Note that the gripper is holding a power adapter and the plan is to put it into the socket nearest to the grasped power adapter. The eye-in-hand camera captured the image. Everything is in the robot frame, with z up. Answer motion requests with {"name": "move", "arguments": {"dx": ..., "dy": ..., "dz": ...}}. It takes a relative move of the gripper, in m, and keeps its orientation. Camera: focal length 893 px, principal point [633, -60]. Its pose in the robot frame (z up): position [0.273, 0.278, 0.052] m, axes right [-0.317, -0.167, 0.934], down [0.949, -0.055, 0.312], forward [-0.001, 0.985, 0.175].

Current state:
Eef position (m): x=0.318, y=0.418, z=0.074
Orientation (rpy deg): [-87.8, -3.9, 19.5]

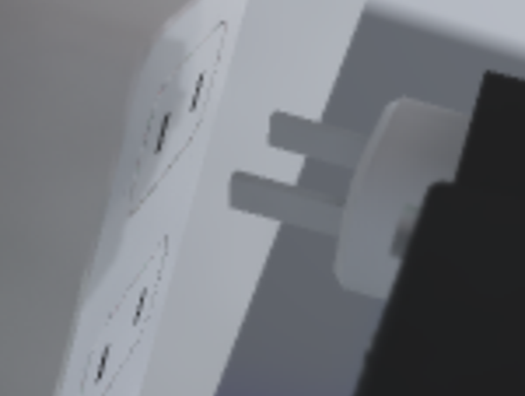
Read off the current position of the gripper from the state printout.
x=0.318, y=0.418, z=0.074

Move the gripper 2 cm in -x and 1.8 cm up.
{"name": "move", "arguments": {"dx": -0.020, "dy": 0.000, "dz": 0.018}}
